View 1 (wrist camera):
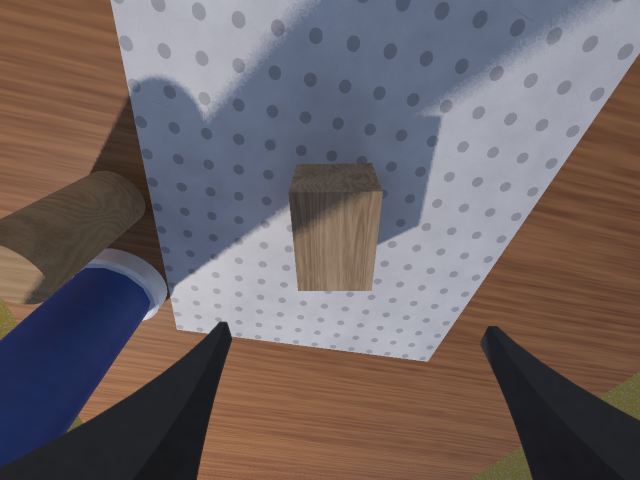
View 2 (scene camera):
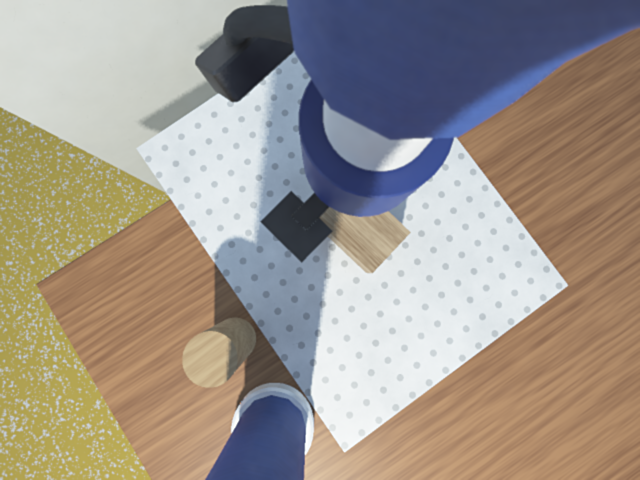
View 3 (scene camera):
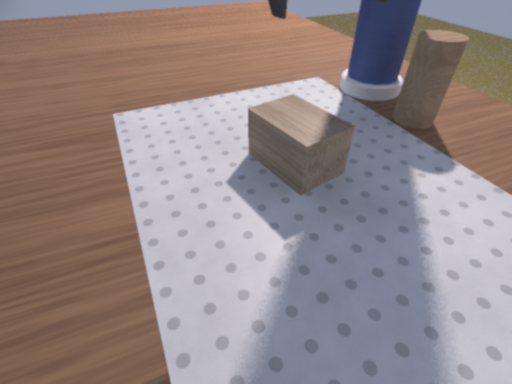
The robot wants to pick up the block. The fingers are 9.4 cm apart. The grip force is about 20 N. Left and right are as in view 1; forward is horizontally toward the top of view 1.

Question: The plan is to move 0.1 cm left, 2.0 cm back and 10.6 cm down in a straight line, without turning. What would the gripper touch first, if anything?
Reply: Nothing
